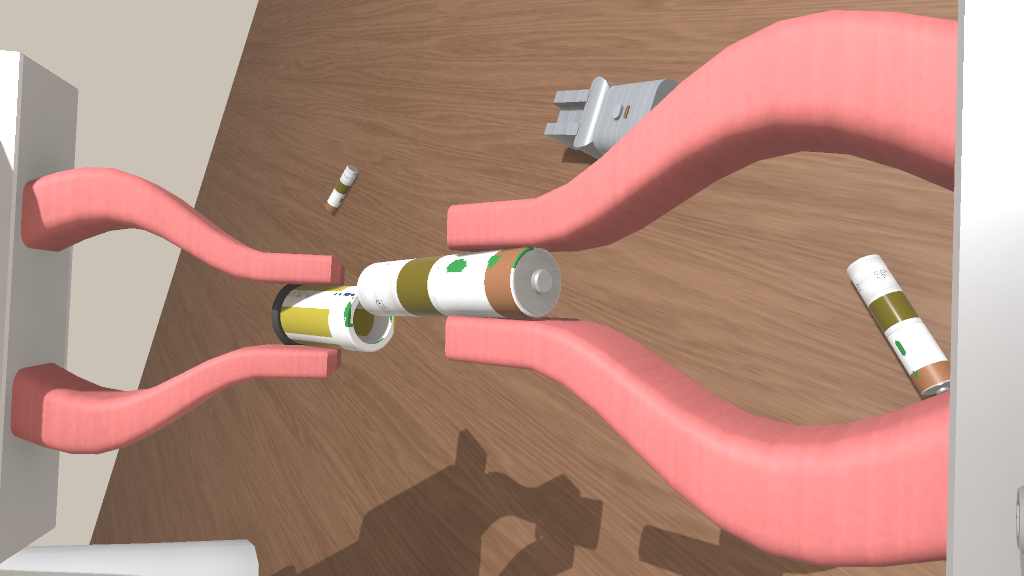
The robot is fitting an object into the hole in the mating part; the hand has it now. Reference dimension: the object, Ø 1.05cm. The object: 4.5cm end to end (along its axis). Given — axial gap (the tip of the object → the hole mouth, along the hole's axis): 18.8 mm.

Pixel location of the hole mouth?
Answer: (373, 319)

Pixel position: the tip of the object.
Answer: (379, 289)

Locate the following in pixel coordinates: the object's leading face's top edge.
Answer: (381, 263)

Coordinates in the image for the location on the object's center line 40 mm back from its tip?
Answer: (519, 282)

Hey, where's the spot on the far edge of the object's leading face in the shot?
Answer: (401, 290)

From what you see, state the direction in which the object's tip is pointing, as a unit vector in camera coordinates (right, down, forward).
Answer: [-0.68, 0.03, 0.73]

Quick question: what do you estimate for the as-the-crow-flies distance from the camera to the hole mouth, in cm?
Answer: 14.9 cm

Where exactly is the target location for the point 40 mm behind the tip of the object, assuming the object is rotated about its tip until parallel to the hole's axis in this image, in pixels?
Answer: (548, 293)

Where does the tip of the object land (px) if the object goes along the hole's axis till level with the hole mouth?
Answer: (321, 287)

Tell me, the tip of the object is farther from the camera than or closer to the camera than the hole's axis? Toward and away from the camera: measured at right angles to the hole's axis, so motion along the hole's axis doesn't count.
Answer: Closer

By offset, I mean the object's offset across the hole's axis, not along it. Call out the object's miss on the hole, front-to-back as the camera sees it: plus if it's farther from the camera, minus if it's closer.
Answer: -14.7 mm

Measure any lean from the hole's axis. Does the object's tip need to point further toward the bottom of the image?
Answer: No

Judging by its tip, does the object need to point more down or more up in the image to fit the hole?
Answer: up

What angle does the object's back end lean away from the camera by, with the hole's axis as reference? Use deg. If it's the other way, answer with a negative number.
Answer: -10

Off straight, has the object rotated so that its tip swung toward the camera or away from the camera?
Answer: Away from the camera

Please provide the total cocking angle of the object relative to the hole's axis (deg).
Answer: 10°
